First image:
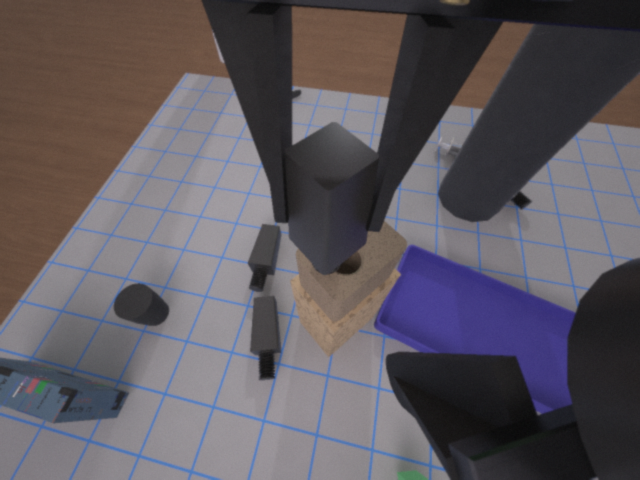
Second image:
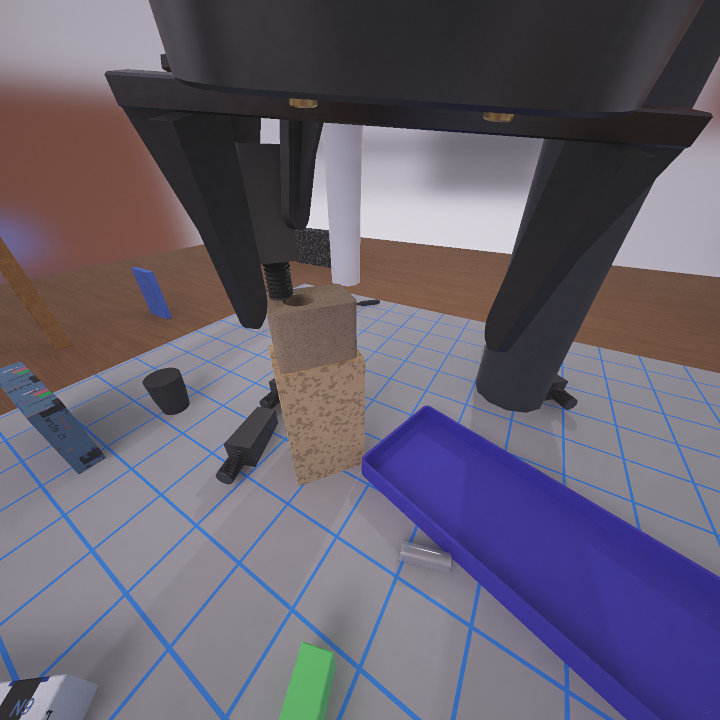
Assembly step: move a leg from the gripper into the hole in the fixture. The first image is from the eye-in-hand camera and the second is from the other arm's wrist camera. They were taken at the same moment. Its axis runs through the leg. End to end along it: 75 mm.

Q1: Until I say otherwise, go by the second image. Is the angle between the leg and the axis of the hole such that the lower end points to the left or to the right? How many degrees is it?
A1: 0.0°

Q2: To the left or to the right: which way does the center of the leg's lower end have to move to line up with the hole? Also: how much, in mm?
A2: 10.3 mm right

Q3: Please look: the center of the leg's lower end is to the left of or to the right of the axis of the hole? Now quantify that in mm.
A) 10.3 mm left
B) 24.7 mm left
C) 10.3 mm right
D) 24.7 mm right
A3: A

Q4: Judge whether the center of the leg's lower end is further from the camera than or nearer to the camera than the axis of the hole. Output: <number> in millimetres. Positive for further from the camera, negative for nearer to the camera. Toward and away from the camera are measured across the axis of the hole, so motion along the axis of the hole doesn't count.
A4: +3.7

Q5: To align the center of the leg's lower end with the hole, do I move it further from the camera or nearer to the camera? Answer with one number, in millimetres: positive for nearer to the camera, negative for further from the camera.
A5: +3.7
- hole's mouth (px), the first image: [345, 259]
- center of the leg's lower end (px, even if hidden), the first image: [326, 261]
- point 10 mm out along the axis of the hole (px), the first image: [347, 250]
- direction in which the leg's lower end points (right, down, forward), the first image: [0.02, 0.47, 0.88]
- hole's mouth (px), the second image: [298, 300]
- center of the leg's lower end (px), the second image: [281, 296]
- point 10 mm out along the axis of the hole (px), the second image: [296, 284]
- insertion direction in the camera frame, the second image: [0.00, 0.83, 0.56]
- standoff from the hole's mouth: 2.1 mm
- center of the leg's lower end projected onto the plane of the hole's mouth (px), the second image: [281, 299]
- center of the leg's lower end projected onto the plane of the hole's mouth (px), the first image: [326, 263]

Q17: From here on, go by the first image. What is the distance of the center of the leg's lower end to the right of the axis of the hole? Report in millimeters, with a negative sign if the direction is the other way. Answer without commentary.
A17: -10.2

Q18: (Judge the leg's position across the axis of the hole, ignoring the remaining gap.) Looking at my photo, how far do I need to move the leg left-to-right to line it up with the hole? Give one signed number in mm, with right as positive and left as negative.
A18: +10.2 mm
